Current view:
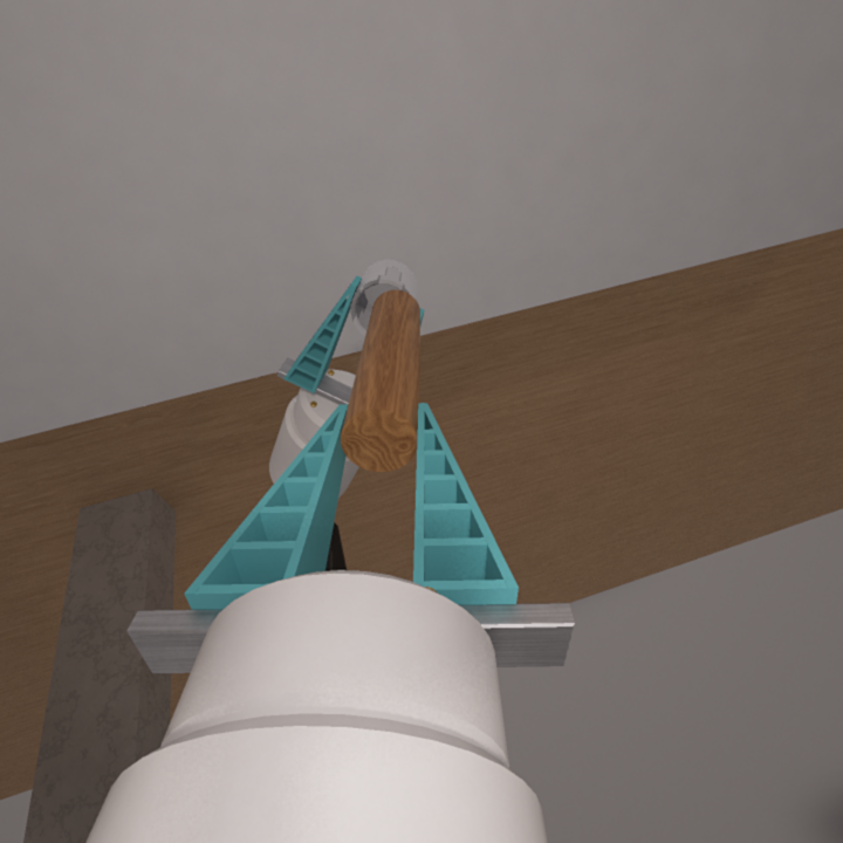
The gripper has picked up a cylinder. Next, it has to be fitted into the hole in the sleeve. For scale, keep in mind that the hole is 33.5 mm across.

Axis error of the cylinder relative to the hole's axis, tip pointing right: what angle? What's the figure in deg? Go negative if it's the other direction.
-1.1
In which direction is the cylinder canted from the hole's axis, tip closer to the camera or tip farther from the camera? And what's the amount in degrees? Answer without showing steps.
closer, 1.9°
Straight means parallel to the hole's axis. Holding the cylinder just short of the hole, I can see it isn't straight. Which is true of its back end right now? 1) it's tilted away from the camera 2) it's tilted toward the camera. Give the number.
1
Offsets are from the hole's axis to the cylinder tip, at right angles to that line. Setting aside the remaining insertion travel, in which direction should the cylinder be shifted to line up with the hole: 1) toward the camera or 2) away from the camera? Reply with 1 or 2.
2
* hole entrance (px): (383, 312)
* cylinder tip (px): (396, 313)
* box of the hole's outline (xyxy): [355, 284, 411, 338]
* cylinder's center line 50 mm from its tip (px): (391, 351)
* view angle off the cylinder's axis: 21.4°
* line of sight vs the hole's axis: 19.7°
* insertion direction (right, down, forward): [0.00, -0.52, 0.85]
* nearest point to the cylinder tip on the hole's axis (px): (381, 319)
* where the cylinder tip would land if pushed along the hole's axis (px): (397, 306)
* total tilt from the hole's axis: 2.2°
